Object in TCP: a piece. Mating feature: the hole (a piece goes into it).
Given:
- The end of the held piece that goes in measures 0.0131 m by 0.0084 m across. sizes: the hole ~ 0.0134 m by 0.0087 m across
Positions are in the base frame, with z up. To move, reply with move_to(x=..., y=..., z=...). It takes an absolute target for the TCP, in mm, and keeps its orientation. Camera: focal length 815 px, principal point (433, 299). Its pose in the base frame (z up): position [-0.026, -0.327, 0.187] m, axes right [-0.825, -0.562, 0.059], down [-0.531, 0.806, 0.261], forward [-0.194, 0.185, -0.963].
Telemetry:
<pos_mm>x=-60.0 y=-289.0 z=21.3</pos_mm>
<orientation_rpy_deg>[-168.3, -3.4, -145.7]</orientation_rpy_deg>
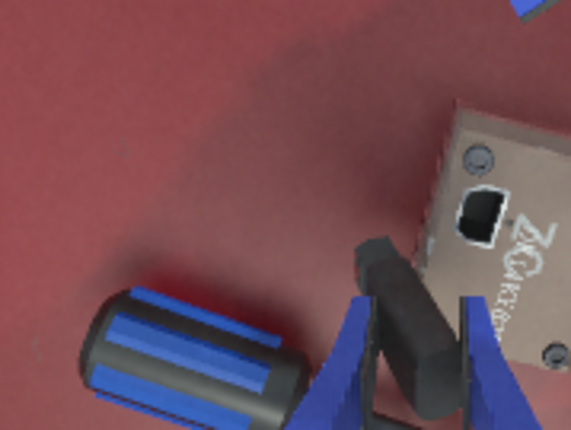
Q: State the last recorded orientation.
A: [-168.3, -3.4, -145.7]
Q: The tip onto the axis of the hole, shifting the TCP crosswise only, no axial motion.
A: move_to(x=-74.9, y=-312.0, z=25.3)
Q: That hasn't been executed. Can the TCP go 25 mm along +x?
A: move_to(x=-35.0, y=-289.0, z=21.3)
